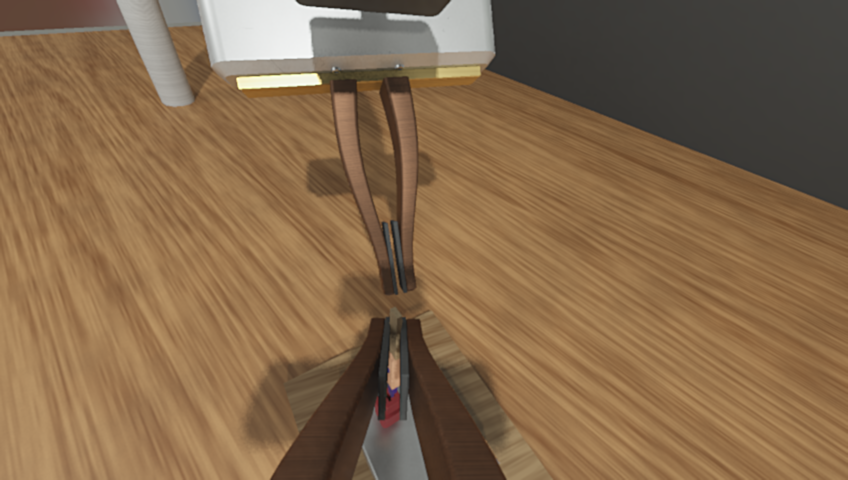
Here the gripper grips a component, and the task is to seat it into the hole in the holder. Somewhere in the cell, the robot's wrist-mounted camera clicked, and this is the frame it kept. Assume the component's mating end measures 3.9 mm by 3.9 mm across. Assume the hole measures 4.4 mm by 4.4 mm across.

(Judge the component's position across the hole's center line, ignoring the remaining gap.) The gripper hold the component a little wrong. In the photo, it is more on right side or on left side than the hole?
Right side

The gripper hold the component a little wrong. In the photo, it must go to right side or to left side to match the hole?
Left side
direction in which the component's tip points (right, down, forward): [-0.07, 0.78, 0.62]

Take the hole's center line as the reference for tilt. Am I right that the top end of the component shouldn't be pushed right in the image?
No

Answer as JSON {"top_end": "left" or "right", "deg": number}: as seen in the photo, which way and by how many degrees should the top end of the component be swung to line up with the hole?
{"top_end": "right", "deg": 3}
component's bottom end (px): (393, 392)
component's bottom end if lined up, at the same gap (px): (391, 389)
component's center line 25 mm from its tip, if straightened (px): (396, 374)
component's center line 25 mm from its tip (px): (394, 368)
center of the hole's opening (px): (390, 396)

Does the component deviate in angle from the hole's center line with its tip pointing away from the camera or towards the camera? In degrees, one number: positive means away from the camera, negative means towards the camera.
-7

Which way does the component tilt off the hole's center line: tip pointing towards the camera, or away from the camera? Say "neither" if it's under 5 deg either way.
towards
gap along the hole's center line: 10 mm

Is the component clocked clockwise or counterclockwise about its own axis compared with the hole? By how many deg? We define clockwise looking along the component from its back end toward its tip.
Unclear from this view: probably between 30 deg clockwise and 4 deg counterclockwise. A closer look or another angle would help.
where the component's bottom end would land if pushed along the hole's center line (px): (392, 399)
